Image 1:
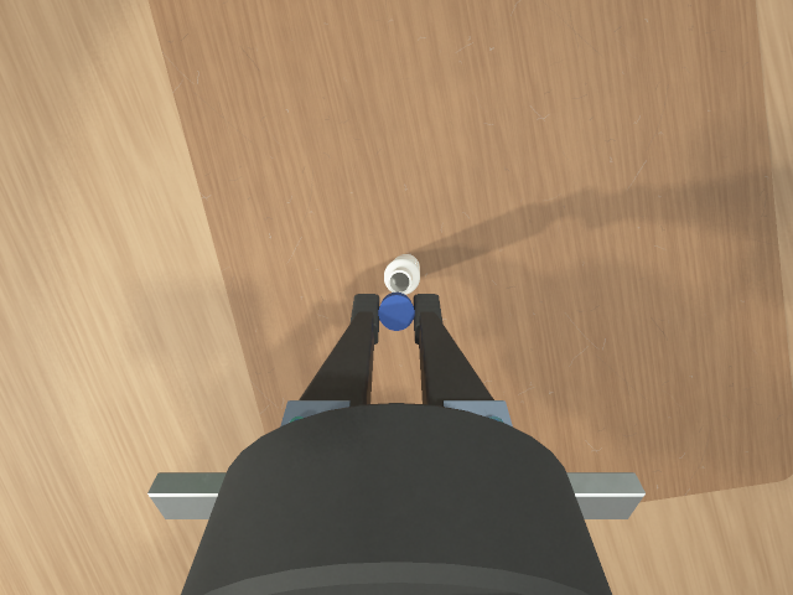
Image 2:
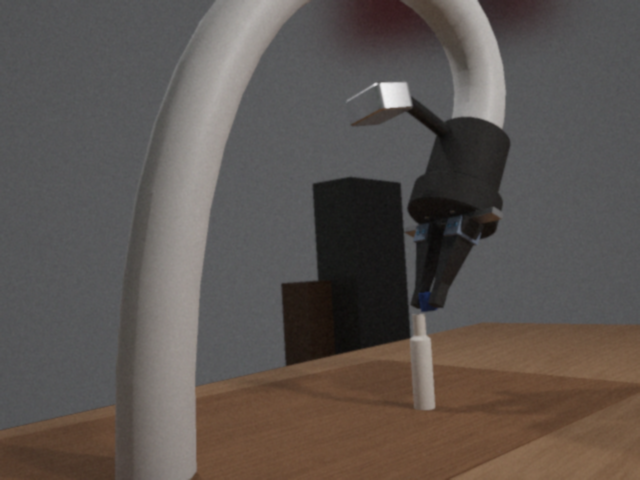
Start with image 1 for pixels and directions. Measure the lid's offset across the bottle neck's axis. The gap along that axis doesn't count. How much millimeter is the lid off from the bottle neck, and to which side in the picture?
1.2 mm to the left
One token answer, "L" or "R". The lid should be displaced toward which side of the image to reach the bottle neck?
R
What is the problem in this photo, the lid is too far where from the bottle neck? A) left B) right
A
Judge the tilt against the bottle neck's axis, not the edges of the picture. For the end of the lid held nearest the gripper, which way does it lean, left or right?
right
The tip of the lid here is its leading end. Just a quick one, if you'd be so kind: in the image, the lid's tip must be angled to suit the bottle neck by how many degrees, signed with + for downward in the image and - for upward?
-3°
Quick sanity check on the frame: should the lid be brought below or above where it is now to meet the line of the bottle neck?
Above
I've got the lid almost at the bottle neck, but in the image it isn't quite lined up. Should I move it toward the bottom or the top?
top
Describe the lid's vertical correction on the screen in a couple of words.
Move it up
